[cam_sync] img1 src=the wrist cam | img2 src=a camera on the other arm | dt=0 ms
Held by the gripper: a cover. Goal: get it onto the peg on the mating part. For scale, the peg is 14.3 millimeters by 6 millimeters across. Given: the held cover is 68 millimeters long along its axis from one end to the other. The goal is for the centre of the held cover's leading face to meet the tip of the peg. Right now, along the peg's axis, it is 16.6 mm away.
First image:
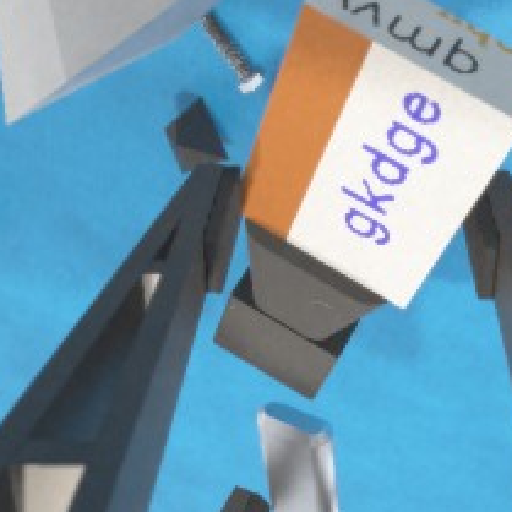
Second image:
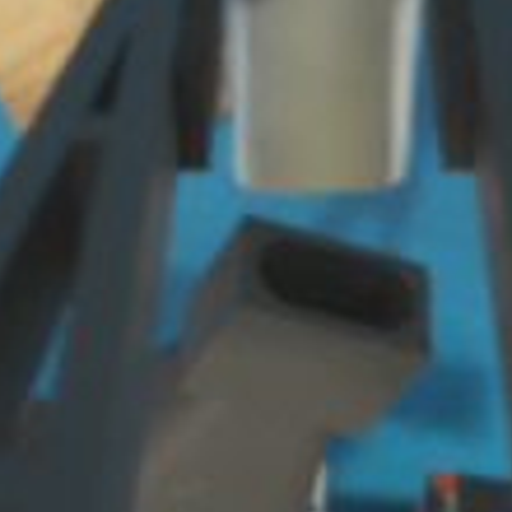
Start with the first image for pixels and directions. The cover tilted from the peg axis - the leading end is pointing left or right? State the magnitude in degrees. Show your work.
Leading end at (275,348)
50 mm back along its center line: (375,147)
If it were straight, that would be at (240,82)
The difference has a component of 122.6 px right
At about 7.96 px/mm, that's 122.6 / 7.96 = 15.4 mm
Its back end leans asin(15.4 / 50) = 18° that way, so its leading end points left
So: 18 degrees left

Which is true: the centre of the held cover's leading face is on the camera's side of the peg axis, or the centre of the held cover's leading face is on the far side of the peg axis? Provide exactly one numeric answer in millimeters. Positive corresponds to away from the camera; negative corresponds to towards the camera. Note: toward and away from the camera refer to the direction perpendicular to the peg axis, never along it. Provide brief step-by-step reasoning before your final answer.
The first image: leading end at (275,348), peg at (293,418)
The second image: leading end at (337,284), peg at (319,172)
Let g be the gap along the axis, d the offset away from the first image's camera, and s the offset to the right in the first image
s ≈ -1.5 mm
In the first image it looks 11.3 mm out along the axis: 0.62 g + 0.78 d + 0.01 s = 11.3
In the second image it looks 9.8 mm out along the axis: 0.6 g - 0.68 d - 0.43 s = 9.8
Solving: g = 16.7 mm, d = 1.3 mm
So: 1.3

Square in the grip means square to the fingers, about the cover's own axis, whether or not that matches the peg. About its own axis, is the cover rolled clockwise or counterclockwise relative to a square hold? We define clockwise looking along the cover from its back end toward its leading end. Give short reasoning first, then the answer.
Across its leading end, its midline runs from (226,319) to (325,377)
Square in the fingers, that would run from (219,338) to (331,358)
So it's rolled about 23° clockwise
So: clockwise

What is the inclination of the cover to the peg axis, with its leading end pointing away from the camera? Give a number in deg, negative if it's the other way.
15

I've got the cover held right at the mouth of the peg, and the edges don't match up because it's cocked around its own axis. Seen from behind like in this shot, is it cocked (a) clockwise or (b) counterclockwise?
b

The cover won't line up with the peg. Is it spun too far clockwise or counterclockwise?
It's spun 4° too far counterclockwise.

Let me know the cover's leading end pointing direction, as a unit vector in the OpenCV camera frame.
[-0.30, 0.63, 0.72]

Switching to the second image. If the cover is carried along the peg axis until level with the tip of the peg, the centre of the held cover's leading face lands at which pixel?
(342,170)

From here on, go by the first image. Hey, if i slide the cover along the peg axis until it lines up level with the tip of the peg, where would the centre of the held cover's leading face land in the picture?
(284,414)

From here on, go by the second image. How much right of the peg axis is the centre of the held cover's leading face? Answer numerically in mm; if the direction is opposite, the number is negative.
1.9

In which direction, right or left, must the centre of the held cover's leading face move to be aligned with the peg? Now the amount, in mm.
1.9 mm left
